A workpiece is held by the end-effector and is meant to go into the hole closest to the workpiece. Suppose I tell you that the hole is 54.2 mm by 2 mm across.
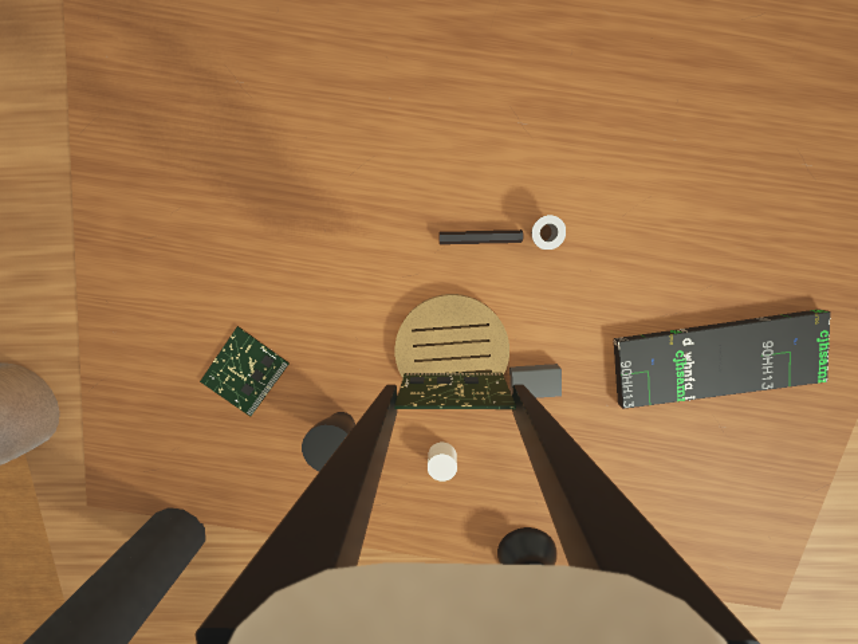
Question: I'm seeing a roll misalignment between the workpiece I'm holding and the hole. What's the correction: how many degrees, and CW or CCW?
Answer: 4.0° CCW
